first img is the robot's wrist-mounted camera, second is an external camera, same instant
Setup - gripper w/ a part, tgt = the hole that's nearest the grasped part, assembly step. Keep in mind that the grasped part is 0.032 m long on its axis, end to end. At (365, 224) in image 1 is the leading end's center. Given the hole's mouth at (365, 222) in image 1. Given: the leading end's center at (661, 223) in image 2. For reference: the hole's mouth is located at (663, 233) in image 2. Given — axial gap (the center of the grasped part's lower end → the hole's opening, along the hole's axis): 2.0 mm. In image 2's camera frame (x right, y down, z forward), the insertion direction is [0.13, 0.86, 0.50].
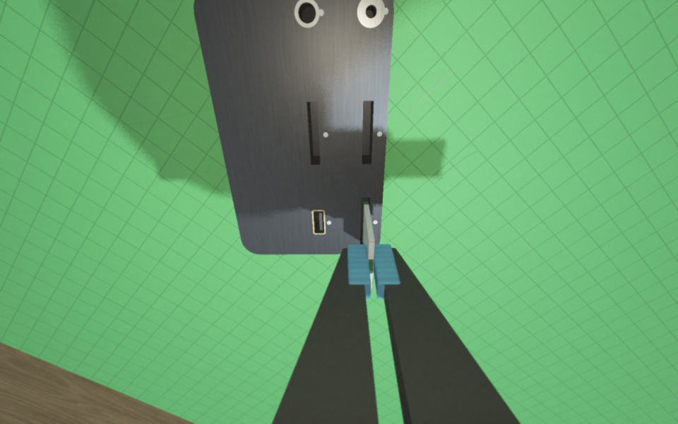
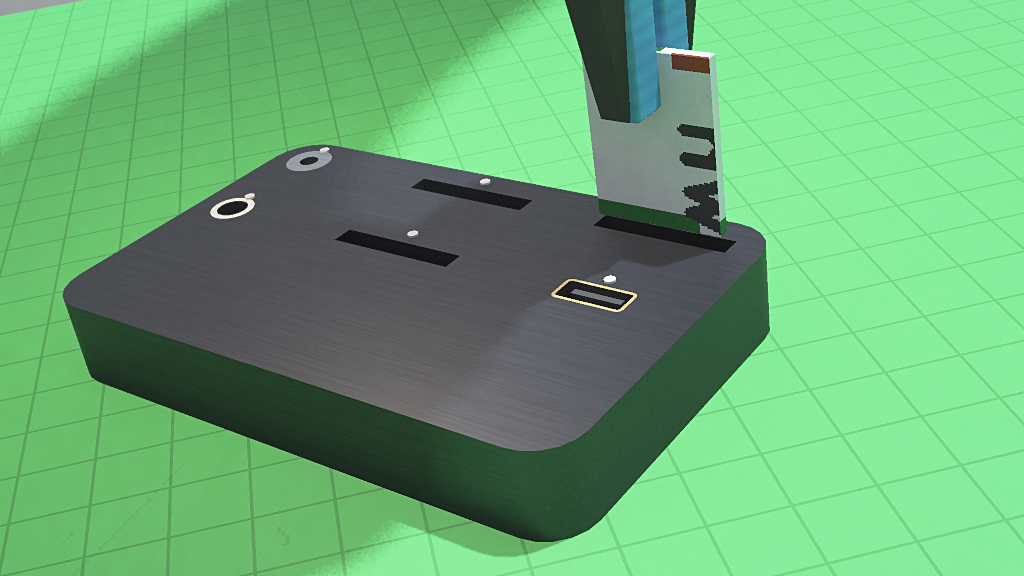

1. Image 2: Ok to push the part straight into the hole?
Yes. It's lined up and straight, so push it straight in.
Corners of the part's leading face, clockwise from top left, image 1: (363, 201), (368, 201), (366, 244), (362, 244)
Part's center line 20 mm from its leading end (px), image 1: (368, 248)
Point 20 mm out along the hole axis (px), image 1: (368, 246)
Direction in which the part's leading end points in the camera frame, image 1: [0.01, -0.47, 0.88]
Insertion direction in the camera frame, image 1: [0.01, -0.47, 0.88]
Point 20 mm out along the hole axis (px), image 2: (653, 127)
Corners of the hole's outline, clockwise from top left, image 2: (593, 225), (605, 215), (736, 241), (724, 252)
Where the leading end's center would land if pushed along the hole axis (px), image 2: (662, 233)
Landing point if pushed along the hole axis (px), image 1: (364, 221)
